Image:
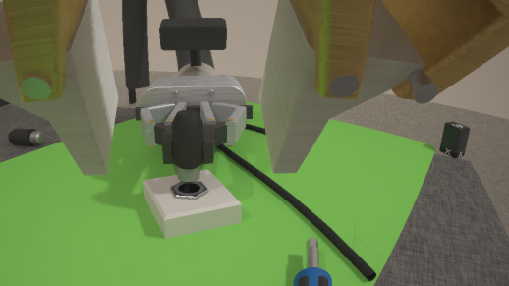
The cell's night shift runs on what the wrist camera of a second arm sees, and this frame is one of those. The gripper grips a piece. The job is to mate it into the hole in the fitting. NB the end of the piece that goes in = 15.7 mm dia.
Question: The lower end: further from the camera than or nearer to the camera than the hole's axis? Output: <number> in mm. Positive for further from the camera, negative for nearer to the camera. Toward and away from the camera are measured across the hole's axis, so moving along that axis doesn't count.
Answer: 0
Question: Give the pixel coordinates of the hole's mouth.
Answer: (189, 188)
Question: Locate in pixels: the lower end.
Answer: (188, 180)
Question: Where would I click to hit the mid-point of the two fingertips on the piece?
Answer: (187, 153)
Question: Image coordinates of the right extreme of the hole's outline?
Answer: (200, 187)
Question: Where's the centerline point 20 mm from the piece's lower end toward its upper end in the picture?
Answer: (188, 153)
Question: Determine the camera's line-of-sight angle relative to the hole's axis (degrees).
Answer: 63°
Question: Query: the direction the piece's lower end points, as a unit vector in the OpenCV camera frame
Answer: [0.03, 0.90, 0.44]
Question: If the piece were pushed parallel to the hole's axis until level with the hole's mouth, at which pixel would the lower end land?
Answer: (189, 188)
